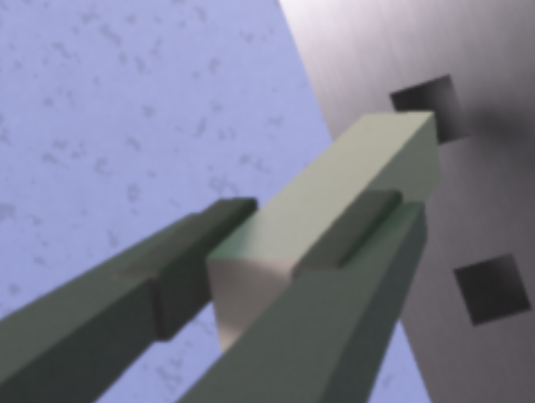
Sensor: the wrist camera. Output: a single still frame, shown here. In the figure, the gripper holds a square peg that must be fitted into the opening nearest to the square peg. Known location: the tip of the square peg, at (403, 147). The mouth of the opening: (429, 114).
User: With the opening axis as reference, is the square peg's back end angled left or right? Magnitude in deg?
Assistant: left, 5°
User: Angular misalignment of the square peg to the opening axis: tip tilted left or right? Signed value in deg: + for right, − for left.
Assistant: +5
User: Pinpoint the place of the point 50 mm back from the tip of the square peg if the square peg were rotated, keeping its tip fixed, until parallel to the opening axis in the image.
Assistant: (323, 245)
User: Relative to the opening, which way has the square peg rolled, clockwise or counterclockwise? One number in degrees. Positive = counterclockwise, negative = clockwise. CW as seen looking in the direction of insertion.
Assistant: -14
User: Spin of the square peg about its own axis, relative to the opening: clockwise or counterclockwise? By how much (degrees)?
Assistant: clockwise, 14°
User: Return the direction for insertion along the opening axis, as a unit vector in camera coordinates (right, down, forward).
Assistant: [0.10, -0.23, 0.97]
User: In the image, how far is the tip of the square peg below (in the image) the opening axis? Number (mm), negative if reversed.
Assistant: 0
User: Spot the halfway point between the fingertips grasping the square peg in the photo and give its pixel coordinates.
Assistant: (311, 222)
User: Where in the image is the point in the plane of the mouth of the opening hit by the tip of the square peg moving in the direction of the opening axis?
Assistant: (429, 114)
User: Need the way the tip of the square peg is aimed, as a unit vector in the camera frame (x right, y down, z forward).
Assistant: [0.19, -0.31, 0.93]
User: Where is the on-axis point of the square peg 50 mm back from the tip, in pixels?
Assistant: (287, 274)
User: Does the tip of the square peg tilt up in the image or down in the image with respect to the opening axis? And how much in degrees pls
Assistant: up, 5°
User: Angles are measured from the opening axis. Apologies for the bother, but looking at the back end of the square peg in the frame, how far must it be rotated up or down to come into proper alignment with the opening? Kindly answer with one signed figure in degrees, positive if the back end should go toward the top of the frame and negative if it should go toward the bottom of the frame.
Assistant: +5°
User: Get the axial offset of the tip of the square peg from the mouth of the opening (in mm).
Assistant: 26 mm
